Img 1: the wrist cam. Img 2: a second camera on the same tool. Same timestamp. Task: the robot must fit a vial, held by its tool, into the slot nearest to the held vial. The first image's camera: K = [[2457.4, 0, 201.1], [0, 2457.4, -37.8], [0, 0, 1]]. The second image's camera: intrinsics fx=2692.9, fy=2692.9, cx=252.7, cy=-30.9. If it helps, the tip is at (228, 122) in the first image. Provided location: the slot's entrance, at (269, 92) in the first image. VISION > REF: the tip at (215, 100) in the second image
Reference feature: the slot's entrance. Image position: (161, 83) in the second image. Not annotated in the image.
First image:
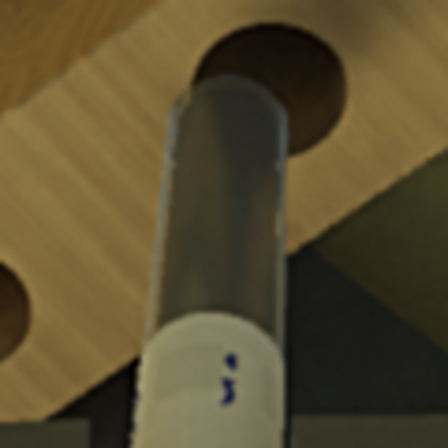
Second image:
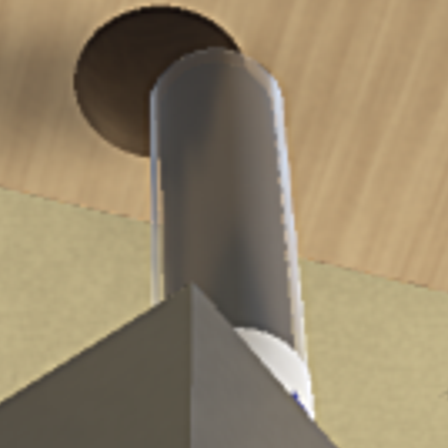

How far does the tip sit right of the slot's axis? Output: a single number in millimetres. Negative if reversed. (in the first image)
-3
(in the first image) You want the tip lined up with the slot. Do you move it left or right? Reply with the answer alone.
Right
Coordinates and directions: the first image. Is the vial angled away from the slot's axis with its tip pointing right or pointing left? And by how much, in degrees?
3° right
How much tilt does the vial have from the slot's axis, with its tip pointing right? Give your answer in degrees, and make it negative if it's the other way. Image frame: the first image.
3
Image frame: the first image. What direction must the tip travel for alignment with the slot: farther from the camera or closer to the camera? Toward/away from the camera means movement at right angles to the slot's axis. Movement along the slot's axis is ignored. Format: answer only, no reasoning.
Closer
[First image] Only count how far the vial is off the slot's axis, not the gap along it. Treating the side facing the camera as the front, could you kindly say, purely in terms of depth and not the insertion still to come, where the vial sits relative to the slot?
Behind it
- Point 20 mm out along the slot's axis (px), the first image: (280, 235)
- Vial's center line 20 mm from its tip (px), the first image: (219, 267)
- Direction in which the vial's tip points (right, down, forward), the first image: [0.04, -0.44, 0.90]
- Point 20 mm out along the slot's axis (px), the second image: (155, 238)
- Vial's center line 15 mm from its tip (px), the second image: (222, 223)
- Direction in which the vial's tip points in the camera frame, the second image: [-0.04, -0.48, 0.88]
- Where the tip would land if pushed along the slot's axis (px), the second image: (215, 97)
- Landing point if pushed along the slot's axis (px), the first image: (228, 119)
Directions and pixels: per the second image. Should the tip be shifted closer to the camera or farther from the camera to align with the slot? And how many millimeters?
1 mm closer
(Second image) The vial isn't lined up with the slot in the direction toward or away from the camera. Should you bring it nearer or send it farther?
Nearer
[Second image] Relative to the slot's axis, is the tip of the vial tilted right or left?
Left
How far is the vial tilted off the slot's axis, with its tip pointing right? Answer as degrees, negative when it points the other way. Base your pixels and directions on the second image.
-2
